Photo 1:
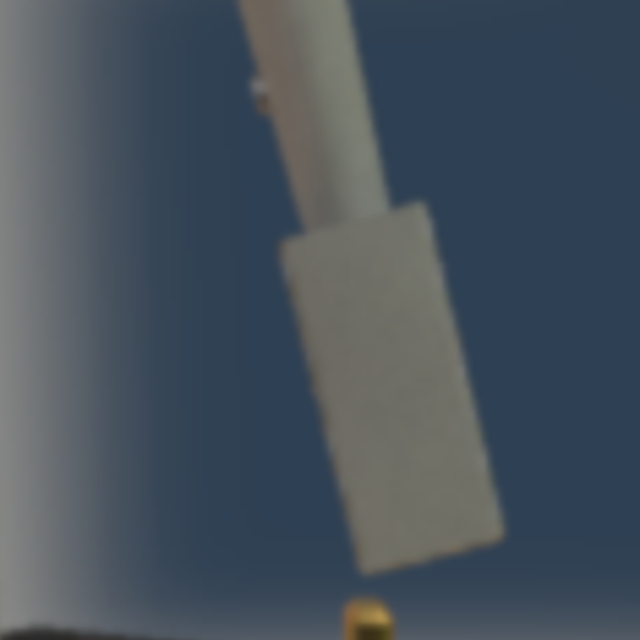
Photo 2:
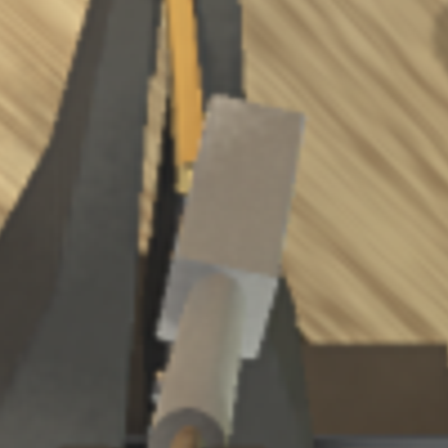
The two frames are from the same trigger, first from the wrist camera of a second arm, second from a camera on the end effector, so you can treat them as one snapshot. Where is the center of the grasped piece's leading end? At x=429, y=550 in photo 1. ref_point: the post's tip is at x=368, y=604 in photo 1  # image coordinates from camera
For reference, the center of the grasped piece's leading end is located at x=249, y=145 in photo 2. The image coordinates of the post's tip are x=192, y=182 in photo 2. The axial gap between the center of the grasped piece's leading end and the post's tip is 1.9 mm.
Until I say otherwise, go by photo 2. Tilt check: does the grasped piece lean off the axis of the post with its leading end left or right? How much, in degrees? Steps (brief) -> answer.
Leading end at x=249, y=145
30 mm back along its center line: x=205, y=358
If it were straight, that would be at x=276, y=385
The difference has a component of 67.7 px left
At about 10.3 px/mm, that's 67.7 / 10.3 = 6.6 mm
Its tail end leans asin(6.6 / 30) = 13° that way, so its leading end points right
Answer: Right, 13 degrees
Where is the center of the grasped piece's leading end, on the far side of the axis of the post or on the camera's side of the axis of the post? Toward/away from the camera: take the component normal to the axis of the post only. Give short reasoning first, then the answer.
Photo 2: leading end at x=249, y=145, post at x=192, y=182
Photo 1: leading end at x=429, y=550, post at x=368, y=604
Let g be the gap along the axis, d the offset away from photo 2's camera, and s the offset to the right in photo 2
s ≈ 6.7 mm
In photo 2 it looks -3.6 mm out along the axis: 0.8 g + 0.59 d - 0.01 s = -3.6
In photo 1 it looks 3.9 mm out along the axis: 0.98 g - 0.2 d + 0.05 s = 3.9
Solving: g = 1.9 mm, d = -8.6 mm
Answer: Camera's side
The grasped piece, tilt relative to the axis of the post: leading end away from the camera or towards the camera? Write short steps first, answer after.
If it were straight, the grasped piece would be seen about 52° from end-on
It's seen about 44° from end-on
Its tail end leans 52 - 44 = 8° towards the camera, so its leading end points away from the camera
Answer: Away
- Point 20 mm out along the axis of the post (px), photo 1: x=370, y=308
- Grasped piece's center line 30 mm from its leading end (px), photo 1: x=327, y=142
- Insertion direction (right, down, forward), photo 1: [0.02, 0.96, 0.27]
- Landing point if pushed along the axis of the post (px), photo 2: x=247, y=131
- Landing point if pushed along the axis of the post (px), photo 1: x=428, y=576
